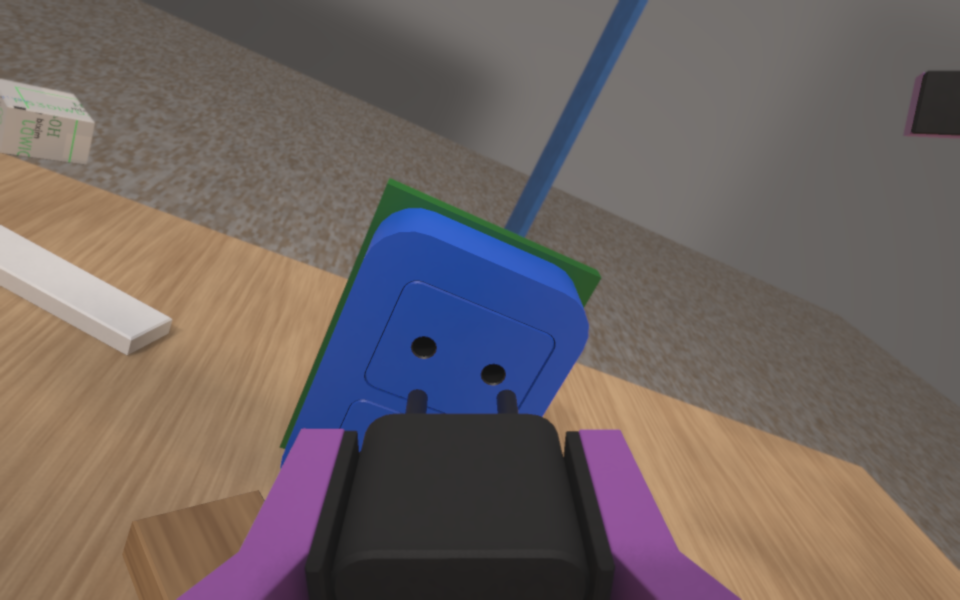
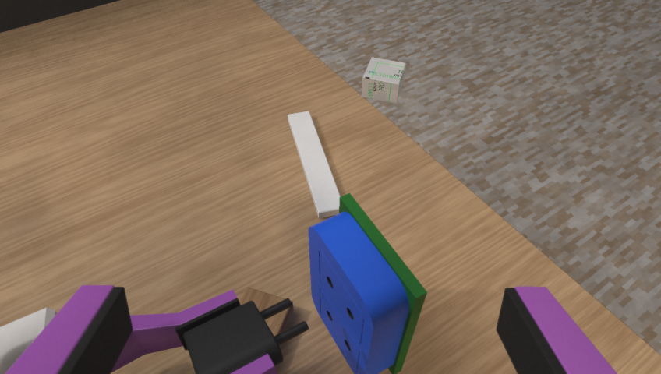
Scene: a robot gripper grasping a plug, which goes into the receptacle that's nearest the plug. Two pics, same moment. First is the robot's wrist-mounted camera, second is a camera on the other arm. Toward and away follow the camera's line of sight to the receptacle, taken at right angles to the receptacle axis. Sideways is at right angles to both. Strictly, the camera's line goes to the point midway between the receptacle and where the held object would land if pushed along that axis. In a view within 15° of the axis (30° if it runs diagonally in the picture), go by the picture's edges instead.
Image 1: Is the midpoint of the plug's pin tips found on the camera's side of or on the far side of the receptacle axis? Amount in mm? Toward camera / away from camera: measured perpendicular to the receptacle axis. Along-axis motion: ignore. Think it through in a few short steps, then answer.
Image 1: tip at (462, 396), receptacle at (459, 361)
Image 2: tip at (298, 312), receptacle at (339, 297)
Let g be the gap along the axis, d the offset away from image 1's camera, and s the offset to the right in image 1
s ≈ 0.8 mm
In image 1 it looks 7.5 mm out along the axis: 0.51 g + 0.86 d = 7.5
In image 2 it looks 20.0 mm out along the axis: 0.97 g + 0.17 d - 0.19 s = 20.0
Solving: g = 21.5 mm, d = -4.0 mm
Answer: 4.0 mm to the camera's side
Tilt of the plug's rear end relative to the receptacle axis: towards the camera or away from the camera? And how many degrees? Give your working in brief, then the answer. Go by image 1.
If it were straight, the plug would be seen about 34° from end-on
It's seen about 34° from end-on
Its rear end leans 34 - 34 = 0°
Answer: 0 degrees
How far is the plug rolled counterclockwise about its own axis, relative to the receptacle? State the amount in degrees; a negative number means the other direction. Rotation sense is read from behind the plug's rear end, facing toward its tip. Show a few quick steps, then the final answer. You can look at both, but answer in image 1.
Across its tip, its midline runs from (408, 396) to (515, 396)
Matched to the receptacle, that would run from (412, 377) to (510, 414)
So it's rolled about 24° counterclockwise
Answer: 24
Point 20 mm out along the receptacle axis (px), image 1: (458, 407)
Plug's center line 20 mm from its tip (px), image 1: (461, 457)
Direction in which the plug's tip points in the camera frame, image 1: [-0.02, -0.42, 0.91]
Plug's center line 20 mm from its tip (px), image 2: (258, 333)
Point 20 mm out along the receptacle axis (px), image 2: (302, 316)
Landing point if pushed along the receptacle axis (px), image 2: (338, 292)
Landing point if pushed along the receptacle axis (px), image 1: (462, 347)
